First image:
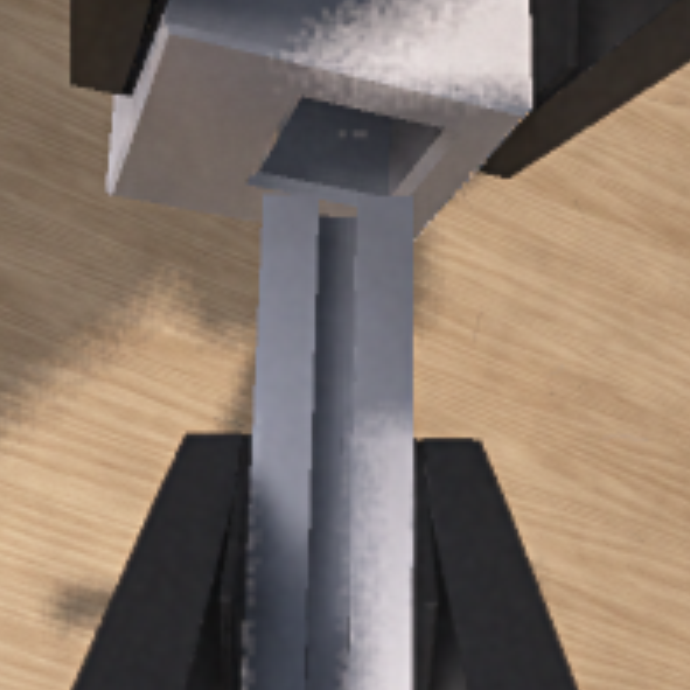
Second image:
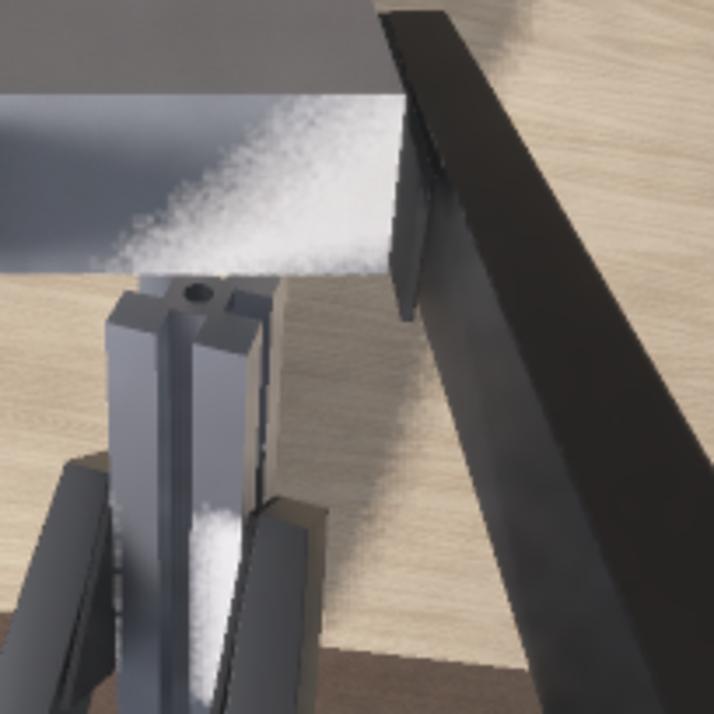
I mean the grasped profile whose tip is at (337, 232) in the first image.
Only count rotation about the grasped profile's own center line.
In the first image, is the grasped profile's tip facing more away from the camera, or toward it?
Away
